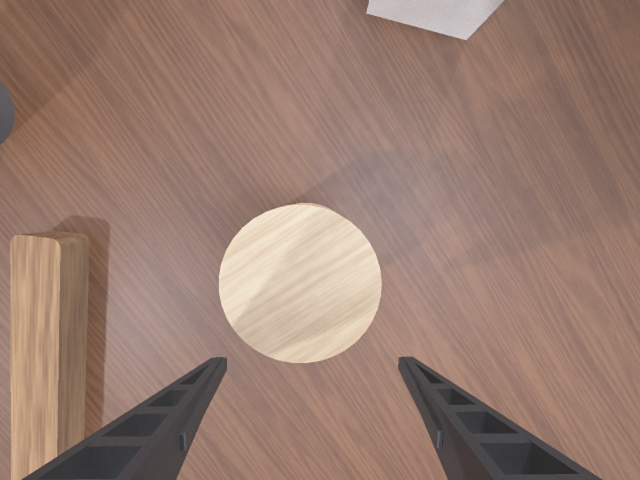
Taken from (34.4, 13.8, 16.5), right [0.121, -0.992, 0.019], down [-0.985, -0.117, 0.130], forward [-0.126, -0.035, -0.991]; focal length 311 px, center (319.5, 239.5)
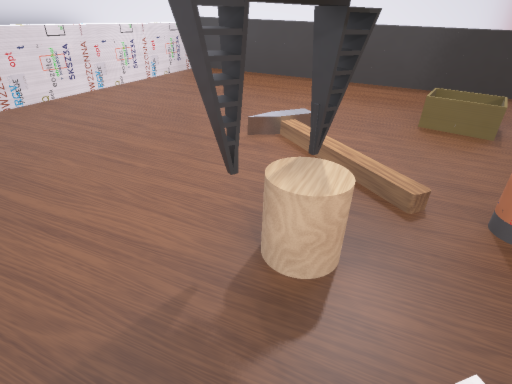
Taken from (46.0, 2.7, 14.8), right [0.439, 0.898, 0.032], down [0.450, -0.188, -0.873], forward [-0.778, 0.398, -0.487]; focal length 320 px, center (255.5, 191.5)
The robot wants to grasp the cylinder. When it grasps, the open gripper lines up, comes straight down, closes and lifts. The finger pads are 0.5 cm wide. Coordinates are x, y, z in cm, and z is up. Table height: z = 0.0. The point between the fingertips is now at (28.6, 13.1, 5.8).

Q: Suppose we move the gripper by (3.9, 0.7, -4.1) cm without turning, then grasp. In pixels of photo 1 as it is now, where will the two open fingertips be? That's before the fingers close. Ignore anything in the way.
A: (242, 239) and (372, 240)

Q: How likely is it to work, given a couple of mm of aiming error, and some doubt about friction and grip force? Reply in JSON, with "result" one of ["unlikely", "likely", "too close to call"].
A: {"result": "likely"}

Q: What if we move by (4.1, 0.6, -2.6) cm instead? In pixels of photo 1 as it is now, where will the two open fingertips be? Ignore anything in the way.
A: (238, 239) and (383, 240)

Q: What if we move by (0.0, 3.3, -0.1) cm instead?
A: (135, 353) and (308, 352)
